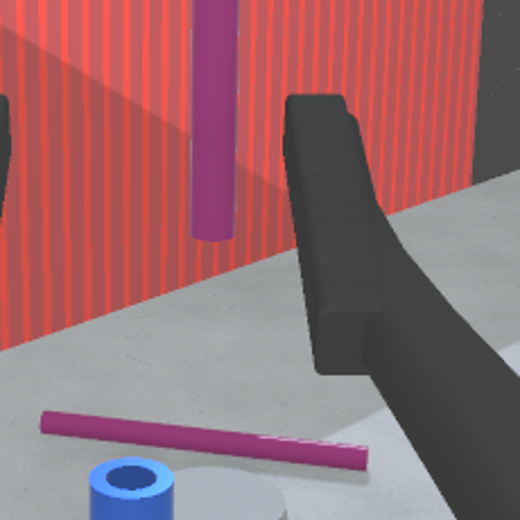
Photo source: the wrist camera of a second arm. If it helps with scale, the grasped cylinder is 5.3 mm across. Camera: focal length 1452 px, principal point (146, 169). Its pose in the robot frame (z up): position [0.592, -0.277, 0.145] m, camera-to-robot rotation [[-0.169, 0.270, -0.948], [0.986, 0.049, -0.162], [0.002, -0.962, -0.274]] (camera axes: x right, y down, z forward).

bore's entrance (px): (131, 477)
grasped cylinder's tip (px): (212, 234)
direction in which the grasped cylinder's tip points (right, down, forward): [0.00, 0.96, 0.28]
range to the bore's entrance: 15.9 cm
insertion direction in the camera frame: [0.00, 0.96, 0.27]
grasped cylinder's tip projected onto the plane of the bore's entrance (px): (209, 403)
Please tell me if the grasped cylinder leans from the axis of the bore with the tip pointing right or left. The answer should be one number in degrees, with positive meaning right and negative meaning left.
0
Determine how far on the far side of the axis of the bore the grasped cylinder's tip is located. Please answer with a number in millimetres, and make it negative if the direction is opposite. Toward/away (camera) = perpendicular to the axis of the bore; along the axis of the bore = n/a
18.6
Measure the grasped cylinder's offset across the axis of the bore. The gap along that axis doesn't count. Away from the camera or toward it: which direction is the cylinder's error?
Away from the camera.
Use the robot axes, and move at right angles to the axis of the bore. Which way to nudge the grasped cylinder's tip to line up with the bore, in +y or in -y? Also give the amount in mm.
-y, 5.9 mm
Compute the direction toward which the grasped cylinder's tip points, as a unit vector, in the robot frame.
[0.00, 0.00, -1.00]
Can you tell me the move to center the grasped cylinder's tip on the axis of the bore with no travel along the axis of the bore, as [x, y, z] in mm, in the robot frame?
[19.7, -5.9, 0.0]
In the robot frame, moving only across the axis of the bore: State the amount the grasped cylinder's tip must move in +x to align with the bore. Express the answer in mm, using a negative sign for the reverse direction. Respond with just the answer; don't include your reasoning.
19.7
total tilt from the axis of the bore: 0°
